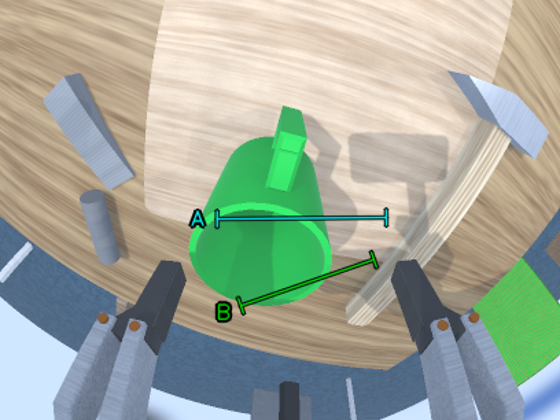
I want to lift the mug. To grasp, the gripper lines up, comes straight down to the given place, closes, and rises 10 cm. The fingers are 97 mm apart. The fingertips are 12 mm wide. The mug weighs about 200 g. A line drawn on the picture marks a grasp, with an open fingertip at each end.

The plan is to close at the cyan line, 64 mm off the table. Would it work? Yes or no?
No
